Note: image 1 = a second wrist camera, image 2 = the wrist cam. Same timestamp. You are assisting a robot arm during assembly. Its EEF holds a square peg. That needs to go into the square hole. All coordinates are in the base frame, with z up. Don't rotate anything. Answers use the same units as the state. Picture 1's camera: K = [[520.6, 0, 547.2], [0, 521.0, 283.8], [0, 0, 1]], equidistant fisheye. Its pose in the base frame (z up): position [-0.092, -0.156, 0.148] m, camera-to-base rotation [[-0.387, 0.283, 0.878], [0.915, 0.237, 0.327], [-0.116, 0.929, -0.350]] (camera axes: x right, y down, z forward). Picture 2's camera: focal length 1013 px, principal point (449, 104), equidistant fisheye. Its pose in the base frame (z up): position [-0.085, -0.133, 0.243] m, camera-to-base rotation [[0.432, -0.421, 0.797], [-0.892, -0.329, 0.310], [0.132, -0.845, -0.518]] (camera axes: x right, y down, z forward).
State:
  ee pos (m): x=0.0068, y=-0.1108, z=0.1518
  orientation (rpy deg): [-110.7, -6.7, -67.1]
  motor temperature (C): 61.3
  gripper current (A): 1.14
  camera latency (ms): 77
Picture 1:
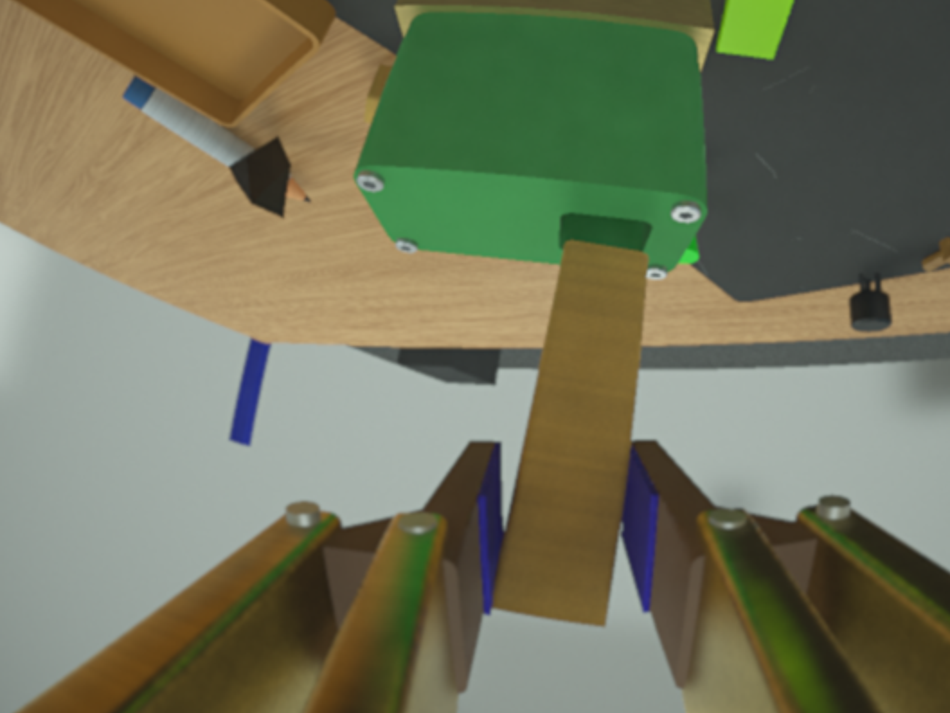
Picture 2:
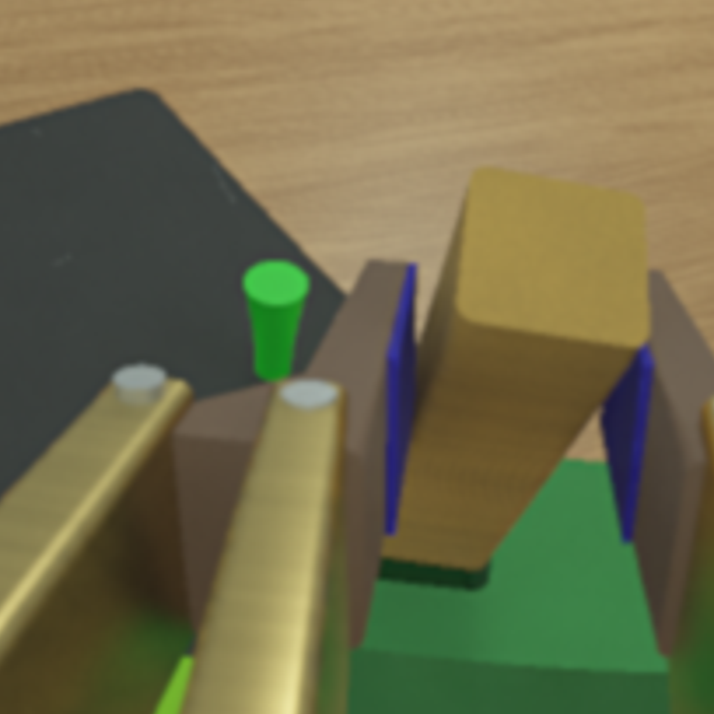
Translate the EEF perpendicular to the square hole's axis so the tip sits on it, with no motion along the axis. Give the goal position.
x=0.0086, y=-0.1105, z=0.1518
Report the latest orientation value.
[-110.7, -6.7, -67.1]
